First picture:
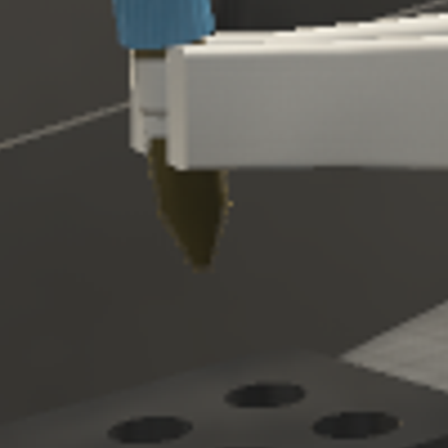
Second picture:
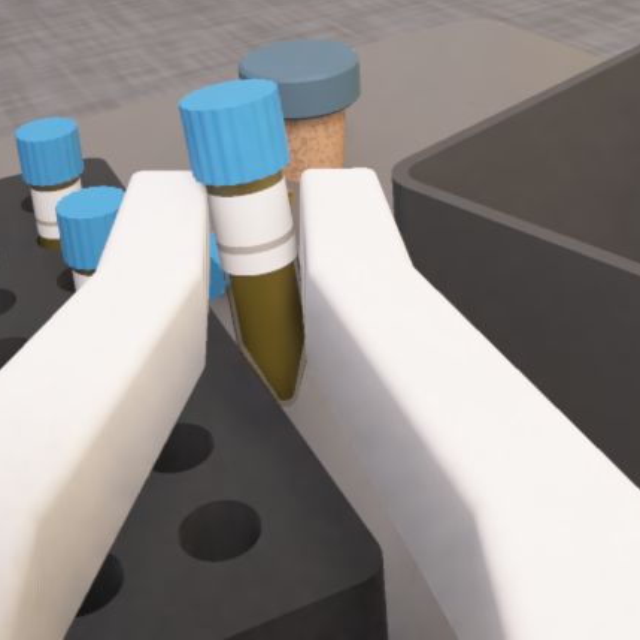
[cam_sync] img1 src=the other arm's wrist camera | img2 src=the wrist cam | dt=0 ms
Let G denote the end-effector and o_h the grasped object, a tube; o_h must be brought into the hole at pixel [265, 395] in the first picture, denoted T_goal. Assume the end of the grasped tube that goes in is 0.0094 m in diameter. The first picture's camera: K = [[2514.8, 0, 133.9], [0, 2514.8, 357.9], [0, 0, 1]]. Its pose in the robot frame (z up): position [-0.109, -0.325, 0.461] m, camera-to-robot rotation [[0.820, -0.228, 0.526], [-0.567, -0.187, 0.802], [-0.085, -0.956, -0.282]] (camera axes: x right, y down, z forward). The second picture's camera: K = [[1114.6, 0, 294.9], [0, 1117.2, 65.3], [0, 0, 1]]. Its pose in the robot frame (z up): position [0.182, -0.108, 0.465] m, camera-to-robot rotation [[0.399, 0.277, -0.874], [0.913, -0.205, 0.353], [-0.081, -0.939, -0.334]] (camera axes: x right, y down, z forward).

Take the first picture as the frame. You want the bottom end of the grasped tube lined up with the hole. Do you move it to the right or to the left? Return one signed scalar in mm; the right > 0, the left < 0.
7
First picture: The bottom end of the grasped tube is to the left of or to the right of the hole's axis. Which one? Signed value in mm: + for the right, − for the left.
-7
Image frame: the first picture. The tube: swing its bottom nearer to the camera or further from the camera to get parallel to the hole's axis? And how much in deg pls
6° nearer
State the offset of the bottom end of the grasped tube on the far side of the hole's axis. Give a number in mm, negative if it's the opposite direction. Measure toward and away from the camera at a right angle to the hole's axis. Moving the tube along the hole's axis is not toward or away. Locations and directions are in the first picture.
8
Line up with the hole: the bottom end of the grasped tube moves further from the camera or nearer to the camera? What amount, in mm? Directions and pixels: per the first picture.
8 mm nearer
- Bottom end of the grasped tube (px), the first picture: (203, 270)
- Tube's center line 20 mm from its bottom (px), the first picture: (180, 123)
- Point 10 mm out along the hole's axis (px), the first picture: (260, 320)
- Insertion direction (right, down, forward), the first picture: [0.08, 0.96, 0.28]
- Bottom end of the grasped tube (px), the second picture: (287, 401)
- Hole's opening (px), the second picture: (220, 529)
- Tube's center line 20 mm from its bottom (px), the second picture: (259, 255)
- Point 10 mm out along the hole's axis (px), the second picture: (211, 464)
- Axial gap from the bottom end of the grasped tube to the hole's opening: 15 mm
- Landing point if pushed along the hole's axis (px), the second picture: (296, 497)
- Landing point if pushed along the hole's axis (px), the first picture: (211, 380)
